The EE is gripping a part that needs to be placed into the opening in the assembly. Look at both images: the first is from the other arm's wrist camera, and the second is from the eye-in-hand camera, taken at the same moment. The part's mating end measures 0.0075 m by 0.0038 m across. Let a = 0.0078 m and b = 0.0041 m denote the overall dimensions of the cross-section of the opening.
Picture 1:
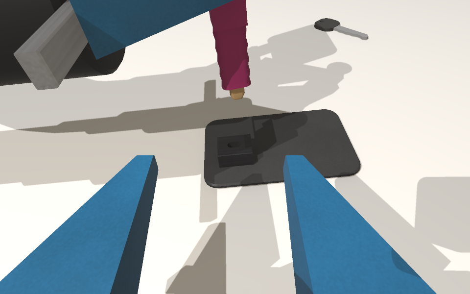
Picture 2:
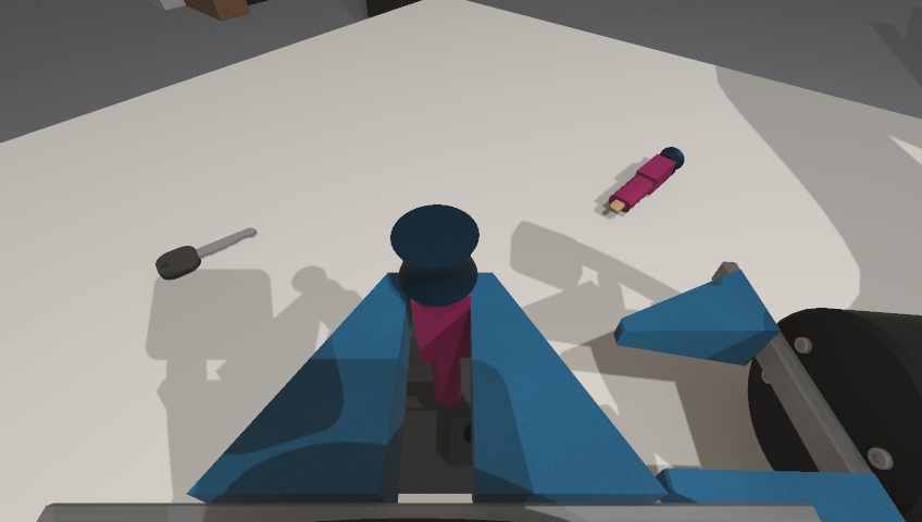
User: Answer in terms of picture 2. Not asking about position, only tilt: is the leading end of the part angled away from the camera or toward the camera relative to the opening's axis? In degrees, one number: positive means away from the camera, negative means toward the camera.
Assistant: +1
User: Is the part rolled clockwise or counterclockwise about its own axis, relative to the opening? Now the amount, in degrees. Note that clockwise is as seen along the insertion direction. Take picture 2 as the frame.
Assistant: 8° counterclockwise
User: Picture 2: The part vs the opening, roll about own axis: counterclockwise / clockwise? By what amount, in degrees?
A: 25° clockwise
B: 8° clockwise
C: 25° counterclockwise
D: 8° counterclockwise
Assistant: D
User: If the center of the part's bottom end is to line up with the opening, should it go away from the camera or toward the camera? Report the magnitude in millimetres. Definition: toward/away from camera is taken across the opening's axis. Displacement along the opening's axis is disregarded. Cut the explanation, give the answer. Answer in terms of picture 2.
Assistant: 4.4 mm toward
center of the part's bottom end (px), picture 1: (237, 98)
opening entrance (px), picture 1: (234, 144)
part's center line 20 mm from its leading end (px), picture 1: (233, 62)
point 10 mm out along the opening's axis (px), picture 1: (232, 130)
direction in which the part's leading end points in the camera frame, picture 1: [0.11, 0.71, 0.70]
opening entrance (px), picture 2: (469, 432)
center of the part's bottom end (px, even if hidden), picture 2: (447, 393)
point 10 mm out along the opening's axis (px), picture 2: (470, 422)
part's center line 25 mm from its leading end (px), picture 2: (445, 359)
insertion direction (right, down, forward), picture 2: [0.00, 0.67, 0.74]
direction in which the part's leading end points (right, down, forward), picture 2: [0.01, 0.65, 0.76]
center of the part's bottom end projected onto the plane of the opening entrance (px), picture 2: (449, 420)
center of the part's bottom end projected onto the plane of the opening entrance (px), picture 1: (241, 134)
